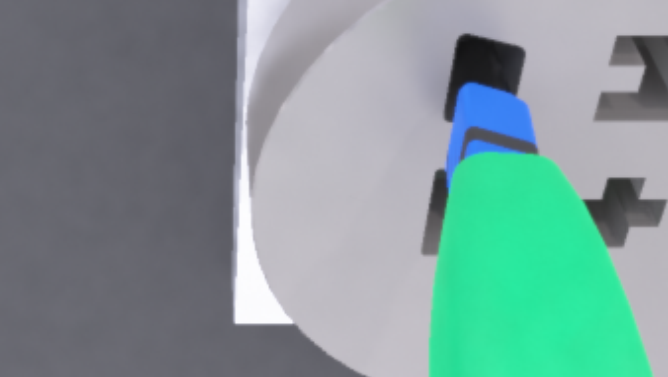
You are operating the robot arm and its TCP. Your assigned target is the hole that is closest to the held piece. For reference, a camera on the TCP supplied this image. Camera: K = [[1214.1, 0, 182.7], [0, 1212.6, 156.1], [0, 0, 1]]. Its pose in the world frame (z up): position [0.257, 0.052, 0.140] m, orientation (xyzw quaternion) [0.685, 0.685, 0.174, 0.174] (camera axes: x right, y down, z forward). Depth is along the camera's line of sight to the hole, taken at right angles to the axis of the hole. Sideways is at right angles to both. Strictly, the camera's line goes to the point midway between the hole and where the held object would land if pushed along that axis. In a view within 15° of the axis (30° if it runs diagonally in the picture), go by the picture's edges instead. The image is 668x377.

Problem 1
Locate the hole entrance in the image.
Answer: (485, 79)

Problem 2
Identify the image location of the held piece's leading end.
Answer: (485, 116)

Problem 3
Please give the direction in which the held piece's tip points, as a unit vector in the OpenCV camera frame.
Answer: [0.09, -0.64, 0.76]

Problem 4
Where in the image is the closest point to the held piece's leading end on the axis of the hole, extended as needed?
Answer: (490, 96)

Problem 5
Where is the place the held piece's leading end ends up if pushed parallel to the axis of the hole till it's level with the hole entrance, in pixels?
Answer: (479, 99)

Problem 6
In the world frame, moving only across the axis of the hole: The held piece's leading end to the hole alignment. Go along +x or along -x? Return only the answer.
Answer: -x

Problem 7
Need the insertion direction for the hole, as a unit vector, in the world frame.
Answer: [-0.20, 0.00, -0.98]

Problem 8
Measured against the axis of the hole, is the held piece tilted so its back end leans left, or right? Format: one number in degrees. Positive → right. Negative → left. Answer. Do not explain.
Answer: -4.6

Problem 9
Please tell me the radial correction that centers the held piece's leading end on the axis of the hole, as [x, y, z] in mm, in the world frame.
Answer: [-3.1, 0.2, 0.6]

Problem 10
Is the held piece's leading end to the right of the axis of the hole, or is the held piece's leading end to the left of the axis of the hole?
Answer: Left

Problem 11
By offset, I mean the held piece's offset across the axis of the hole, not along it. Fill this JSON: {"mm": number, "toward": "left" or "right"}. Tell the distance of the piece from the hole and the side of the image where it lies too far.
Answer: {"mm": 1, "toward": "left"}

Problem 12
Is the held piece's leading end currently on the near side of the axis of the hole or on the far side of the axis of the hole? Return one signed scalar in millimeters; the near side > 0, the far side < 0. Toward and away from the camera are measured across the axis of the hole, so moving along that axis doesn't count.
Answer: -3

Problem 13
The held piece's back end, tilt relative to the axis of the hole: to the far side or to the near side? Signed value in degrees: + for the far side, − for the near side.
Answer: -1.9
